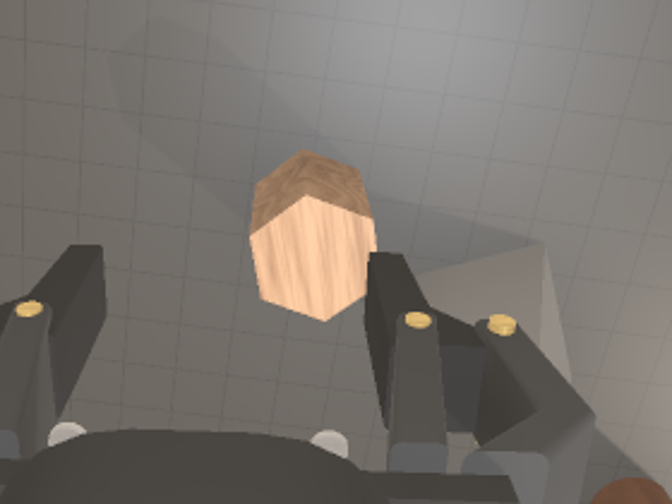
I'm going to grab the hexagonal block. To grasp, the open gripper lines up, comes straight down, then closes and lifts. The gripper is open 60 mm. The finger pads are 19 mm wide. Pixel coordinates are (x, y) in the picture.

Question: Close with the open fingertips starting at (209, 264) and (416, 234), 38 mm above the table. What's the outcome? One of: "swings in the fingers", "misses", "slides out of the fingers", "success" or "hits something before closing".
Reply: success
